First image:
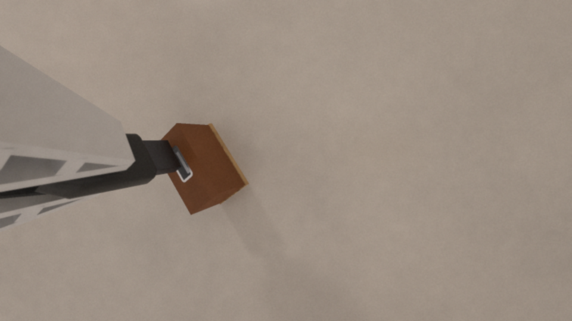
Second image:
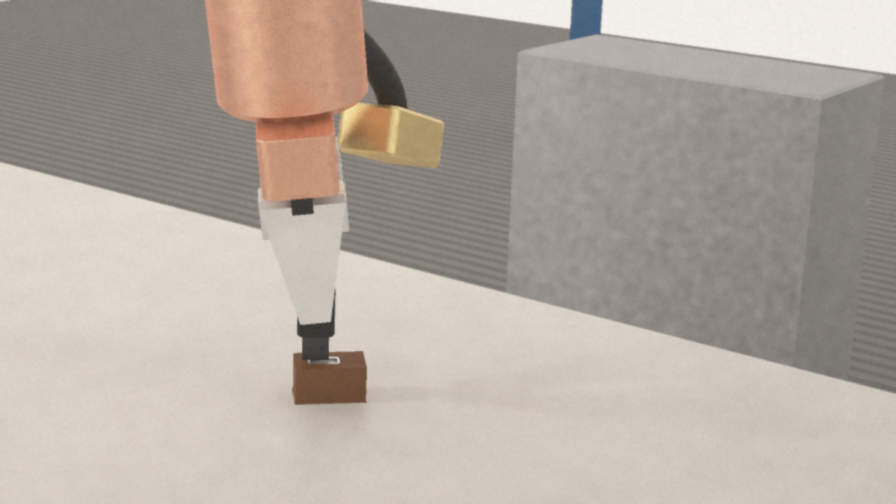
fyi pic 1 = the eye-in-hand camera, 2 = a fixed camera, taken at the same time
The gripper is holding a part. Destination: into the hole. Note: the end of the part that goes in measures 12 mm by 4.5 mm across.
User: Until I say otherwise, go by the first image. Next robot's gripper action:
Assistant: Turn the part 3° counterclockwise, as seen from its rear end. Shift the part 3 mm down in the image and 2 mm towards the camera. Then slide it straight in.

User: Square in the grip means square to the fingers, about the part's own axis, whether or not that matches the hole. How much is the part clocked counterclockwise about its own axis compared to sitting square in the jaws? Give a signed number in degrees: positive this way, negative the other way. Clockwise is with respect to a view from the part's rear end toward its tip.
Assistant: 0

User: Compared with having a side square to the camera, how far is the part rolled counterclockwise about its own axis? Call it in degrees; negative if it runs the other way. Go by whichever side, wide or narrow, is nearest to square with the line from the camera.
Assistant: 27
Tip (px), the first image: (171, 156)
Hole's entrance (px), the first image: (179, 163)
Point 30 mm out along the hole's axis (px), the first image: (90, 175)
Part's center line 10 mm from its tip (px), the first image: (147, 158)
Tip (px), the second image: (315, 357)
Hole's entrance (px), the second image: (323, 360)
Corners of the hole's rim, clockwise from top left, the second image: (309, 358), (336, 357), (337, 362), (310, 363)
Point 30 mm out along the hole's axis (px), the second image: (325, 299)
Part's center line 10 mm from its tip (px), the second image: (315, 337)
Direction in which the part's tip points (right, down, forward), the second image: [-0.05, 0.92, 0.38]
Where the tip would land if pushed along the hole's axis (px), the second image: (315, 360)
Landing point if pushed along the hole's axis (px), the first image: (174, 155)
